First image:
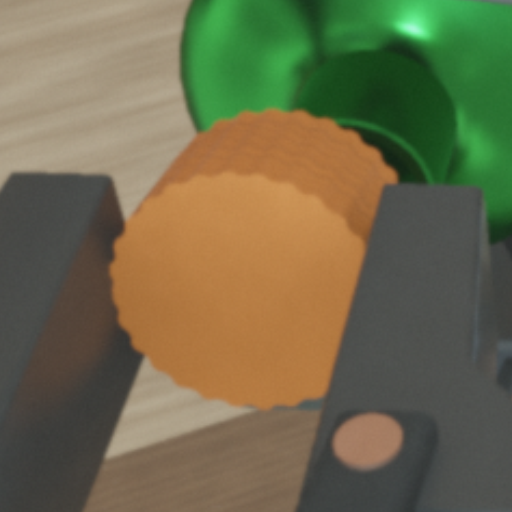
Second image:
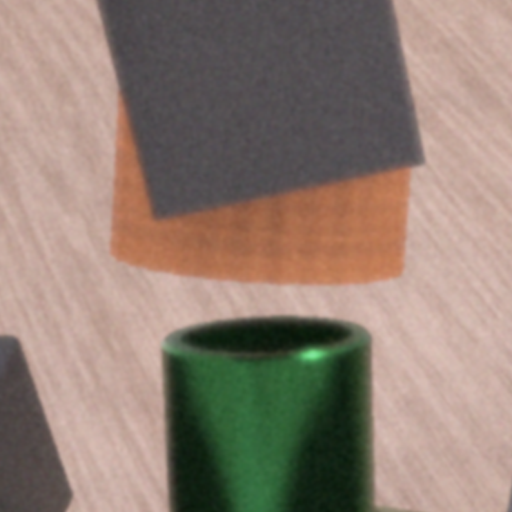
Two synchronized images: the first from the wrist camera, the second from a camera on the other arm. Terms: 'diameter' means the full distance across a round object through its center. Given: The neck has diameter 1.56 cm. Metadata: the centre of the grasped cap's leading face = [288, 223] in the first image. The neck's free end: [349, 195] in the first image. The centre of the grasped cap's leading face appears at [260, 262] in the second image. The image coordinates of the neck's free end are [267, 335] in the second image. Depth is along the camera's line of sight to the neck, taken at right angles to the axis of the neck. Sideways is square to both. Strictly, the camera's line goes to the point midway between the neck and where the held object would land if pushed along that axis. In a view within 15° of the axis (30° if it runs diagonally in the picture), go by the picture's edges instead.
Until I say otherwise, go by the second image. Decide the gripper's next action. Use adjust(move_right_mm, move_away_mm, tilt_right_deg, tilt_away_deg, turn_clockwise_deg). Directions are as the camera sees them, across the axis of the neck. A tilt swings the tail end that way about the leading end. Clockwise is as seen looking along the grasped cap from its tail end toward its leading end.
adjust(0.4, -4.4, -5, -2, 0)
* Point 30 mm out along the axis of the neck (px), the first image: [272, 394]
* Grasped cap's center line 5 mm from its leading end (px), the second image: [264, 199]
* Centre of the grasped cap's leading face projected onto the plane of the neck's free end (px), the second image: [262, 323]
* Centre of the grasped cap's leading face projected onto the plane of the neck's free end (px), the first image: [300, 194]
